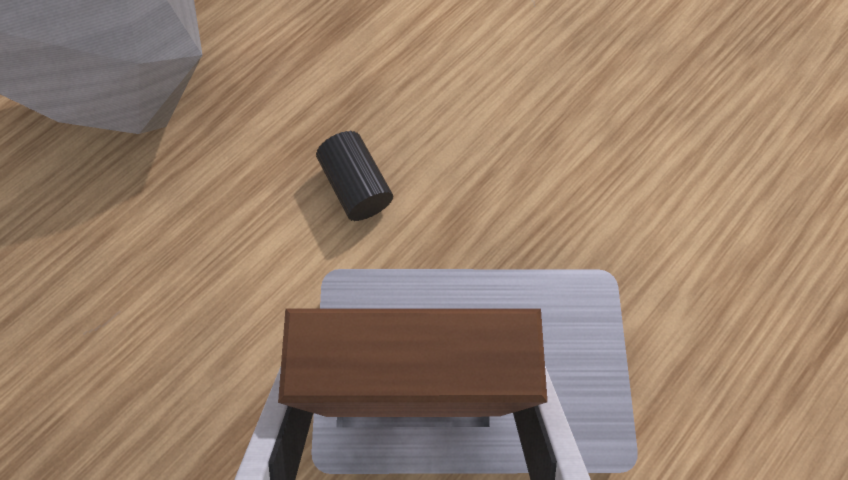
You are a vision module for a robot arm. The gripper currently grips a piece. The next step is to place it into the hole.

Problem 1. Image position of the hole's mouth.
(413, 397)
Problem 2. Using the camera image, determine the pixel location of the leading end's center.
(413, 385)
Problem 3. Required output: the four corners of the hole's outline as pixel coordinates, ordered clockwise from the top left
(339, 369), (487, 369), (489, 427), (336, 427)
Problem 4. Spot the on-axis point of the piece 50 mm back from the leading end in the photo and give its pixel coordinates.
(413, 356)
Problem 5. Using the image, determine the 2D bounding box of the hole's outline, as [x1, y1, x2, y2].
[336, 369, 489, 427]
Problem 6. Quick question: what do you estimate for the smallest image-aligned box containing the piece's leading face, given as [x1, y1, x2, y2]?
[331, 359, 494, 412]
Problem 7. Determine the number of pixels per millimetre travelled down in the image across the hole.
3.8
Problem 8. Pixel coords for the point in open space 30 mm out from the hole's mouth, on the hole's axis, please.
(413, 387)
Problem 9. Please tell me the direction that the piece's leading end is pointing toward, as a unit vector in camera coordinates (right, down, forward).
[-0.02, 0.33, 0.94]
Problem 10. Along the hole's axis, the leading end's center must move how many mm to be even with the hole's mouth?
Hard to tell from nearly end-on: about 10 to 27 mm. A look from the side would help.
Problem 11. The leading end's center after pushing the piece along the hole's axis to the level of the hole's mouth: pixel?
(413, 392)
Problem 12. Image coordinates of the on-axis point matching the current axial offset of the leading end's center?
(413, 391)
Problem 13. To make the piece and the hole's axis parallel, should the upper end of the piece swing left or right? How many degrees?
0°
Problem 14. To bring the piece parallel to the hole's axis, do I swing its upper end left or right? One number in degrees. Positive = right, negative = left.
0
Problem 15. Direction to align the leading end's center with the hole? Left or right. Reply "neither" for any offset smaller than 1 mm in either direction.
neither
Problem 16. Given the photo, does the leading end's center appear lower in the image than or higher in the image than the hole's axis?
higher
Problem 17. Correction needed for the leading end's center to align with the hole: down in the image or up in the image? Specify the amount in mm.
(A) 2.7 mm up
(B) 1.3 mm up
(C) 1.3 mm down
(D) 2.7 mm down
C
